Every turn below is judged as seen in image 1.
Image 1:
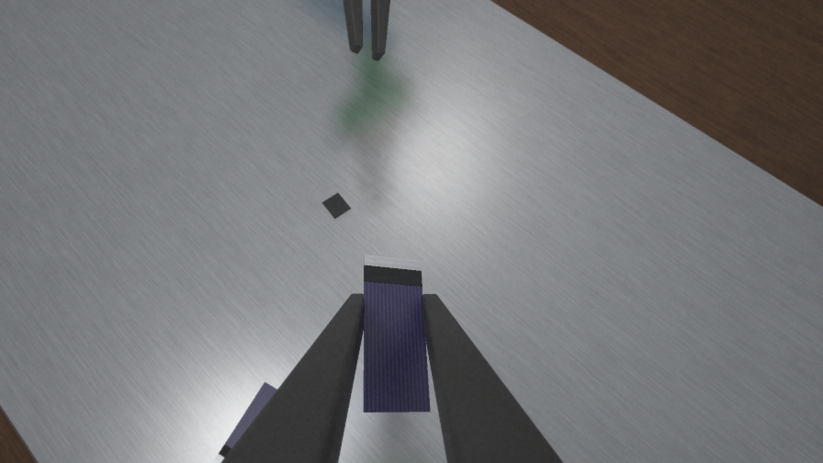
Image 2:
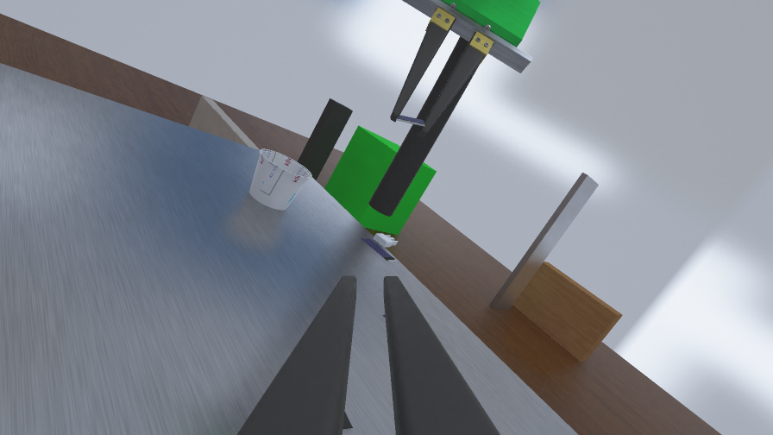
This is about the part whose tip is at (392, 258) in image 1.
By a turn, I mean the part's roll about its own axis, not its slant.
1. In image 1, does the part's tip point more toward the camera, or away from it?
away
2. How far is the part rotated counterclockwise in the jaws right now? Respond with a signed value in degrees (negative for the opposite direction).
-18
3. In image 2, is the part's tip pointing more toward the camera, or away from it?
toward
